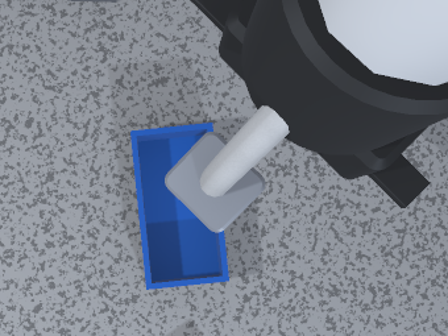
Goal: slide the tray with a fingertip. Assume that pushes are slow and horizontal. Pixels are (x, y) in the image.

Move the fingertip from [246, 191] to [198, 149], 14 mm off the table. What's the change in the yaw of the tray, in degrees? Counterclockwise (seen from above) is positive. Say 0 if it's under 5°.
17
